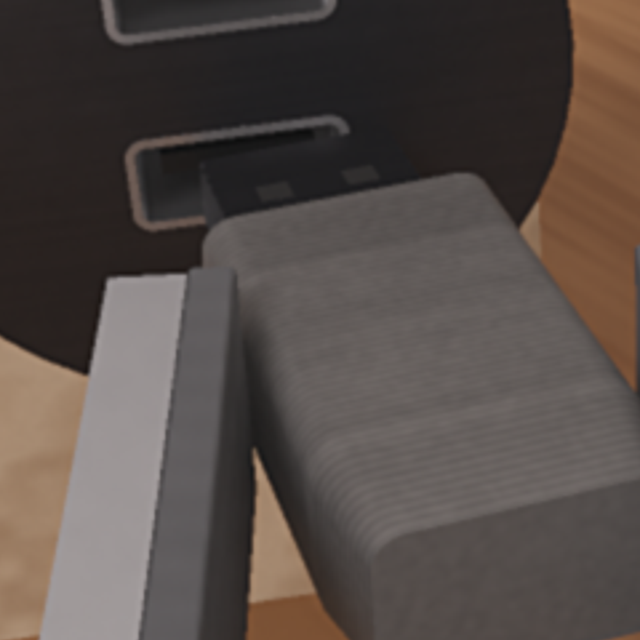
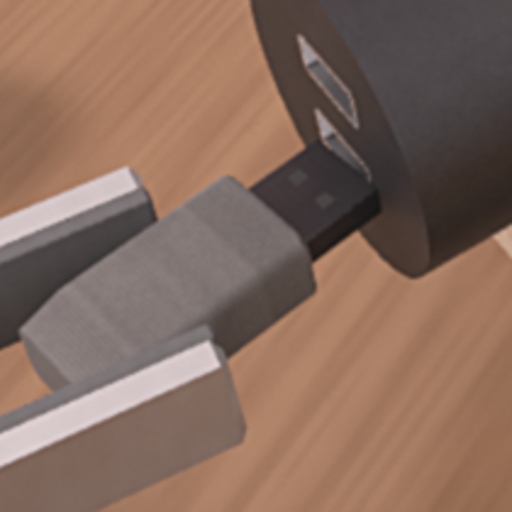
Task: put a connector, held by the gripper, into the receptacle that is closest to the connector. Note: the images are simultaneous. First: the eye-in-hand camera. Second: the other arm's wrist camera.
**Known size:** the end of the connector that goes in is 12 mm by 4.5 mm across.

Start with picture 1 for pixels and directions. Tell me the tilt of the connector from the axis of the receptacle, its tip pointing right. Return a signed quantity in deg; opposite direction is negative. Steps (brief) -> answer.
Tip at [296, 173]
30 mm back along its center line: [446, 438]
If it were straight, that would be at [353, 454]
The difference has a component of 94.4 px right
At about 19.89 px/mm, that's 94.4 / 19.89 = 4.7 mm
Its back end leans asin(4.7 / 30) = 9° that way, so its tip points left
Final answer: -9

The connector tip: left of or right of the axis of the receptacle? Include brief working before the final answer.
Tip at [296, 173], receptacle at [241, 173]
Gap along the axis ≈ 1.1 mm
Pushed straight in, it lands at [294, 165]
Its miss has a component of 53.8 px right
Scale that way ≈ 16.18 px/mm
Offset = 53.8 / 16.18 = 3.3 mm
Final answer: Right

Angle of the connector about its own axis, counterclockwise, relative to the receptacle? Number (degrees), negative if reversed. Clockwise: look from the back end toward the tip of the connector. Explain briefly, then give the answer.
Across its tip, its midline runs from [201, 191] to [389, 155]
Matched to the receptacle, that would run from [201, 194] to [389, 153]
So it's rolled about 1° clockwise
Final answer: -1

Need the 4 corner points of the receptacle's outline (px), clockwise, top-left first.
[133, 149], [339, 122], [346, 195], [143, 223]

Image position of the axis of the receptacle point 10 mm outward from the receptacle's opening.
[254, 253]

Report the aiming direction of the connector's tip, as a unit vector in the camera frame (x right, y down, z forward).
[-0.30, -0.40, 0.87]

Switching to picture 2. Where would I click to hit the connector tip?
[350, 174]

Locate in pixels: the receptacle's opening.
[345, 154]

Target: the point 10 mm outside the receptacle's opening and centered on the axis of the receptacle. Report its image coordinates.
[274, 193]

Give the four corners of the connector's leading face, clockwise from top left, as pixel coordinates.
[318, 137], [378, 188], [384, 212], [323, 161]

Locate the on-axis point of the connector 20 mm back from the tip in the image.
[218, 270]

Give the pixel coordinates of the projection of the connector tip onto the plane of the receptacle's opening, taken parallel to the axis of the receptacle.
[358, 170]

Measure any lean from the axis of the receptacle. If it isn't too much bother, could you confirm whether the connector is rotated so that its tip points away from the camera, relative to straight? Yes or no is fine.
Yes

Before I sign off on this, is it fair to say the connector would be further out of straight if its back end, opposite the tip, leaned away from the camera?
No
